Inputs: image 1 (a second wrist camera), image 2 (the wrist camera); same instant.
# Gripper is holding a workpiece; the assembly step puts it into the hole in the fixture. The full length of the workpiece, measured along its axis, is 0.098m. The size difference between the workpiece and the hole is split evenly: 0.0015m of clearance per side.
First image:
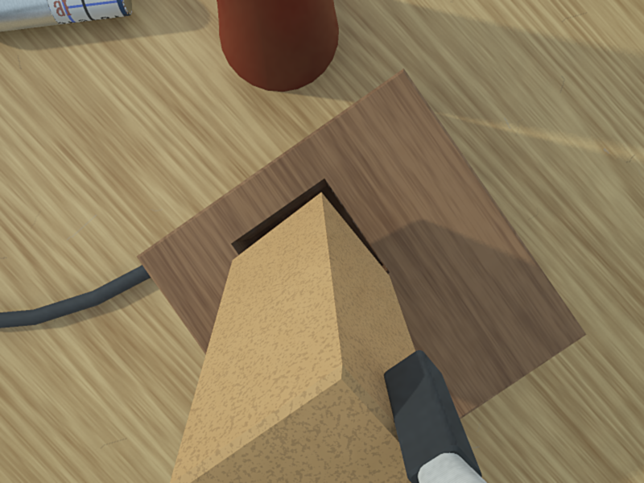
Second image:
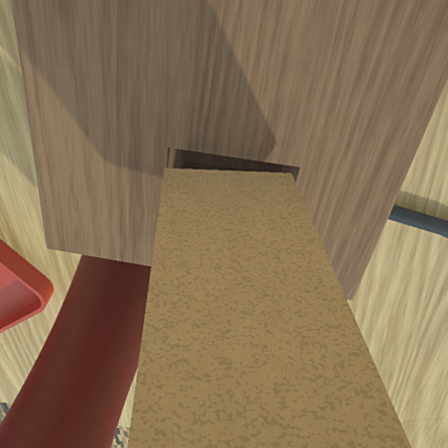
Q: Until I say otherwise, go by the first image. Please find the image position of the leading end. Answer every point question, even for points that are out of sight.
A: (311, 266)
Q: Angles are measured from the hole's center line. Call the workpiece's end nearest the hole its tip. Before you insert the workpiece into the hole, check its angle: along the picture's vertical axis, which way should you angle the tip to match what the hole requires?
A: Down
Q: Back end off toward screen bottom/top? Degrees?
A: Toward screen bottom, 18°
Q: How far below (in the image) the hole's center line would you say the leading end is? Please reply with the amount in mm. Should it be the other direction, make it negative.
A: 1.9
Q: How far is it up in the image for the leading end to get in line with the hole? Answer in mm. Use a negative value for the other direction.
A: 1.9
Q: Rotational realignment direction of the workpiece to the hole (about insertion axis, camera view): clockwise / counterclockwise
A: clockwise
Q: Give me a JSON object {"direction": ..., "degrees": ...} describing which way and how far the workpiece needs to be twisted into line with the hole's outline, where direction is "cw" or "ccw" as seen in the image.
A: {"direction": "cw", "degrees": 3}
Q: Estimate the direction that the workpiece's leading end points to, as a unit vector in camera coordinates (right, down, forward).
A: [-0.04, -0.34, 0.94]
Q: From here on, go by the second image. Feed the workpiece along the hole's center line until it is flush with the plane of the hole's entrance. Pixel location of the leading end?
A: (227, 201)
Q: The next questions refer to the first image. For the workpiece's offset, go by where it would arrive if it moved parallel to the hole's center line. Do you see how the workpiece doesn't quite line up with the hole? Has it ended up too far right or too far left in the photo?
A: It's ended up too far right.
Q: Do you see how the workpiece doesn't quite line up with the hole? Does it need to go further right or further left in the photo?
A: It needs to go further left.
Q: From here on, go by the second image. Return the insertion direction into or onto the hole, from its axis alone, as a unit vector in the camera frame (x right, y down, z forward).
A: [0.17, -0.65, 0.74]
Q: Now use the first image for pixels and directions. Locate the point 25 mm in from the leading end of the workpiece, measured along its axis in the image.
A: (313, 301)
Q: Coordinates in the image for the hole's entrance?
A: (310, 258)
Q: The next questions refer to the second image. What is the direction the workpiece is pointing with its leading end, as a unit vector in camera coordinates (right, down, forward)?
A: [0.03, -0.42, 0.91]
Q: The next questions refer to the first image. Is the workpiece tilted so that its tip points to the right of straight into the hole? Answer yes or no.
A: no
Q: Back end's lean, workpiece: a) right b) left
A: a
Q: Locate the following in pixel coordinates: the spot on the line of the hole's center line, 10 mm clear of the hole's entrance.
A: (308, 260)
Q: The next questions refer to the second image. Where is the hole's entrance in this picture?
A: (225, 206)
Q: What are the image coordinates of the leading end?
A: (223, 225)
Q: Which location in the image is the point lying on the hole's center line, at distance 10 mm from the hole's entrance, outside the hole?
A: (221, 229)
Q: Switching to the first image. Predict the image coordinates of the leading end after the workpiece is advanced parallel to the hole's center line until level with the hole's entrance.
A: (313, 263)
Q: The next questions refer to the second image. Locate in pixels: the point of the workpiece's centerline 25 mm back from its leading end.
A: (228, 271)
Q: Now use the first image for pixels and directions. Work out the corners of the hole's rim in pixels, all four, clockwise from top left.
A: (230, 243), (324, 178), (389, 272), (296, 336)
